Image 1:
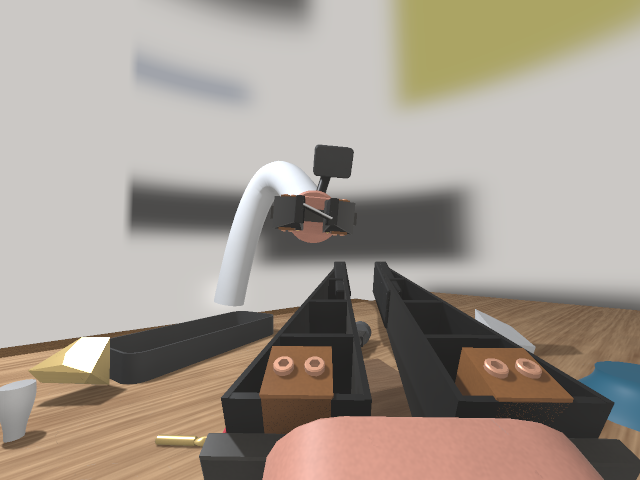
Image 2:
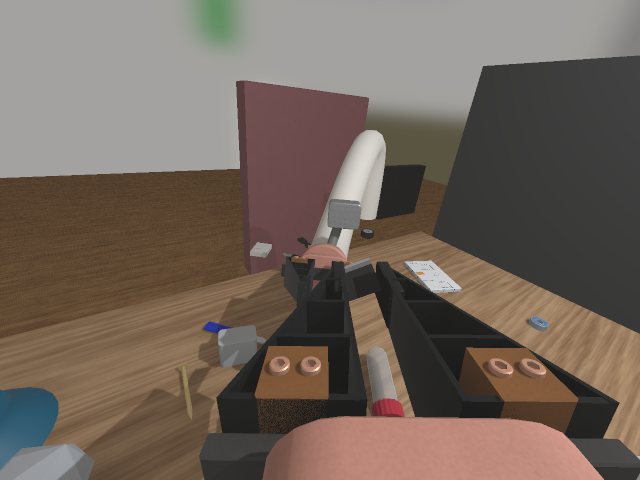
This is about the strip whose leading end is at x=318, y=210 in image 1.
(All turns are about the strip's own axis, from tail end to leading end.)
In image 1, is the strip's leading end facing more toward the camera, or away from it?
toward
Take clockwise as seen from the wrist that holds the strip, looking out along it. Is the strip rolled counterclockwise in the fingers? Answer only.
yes
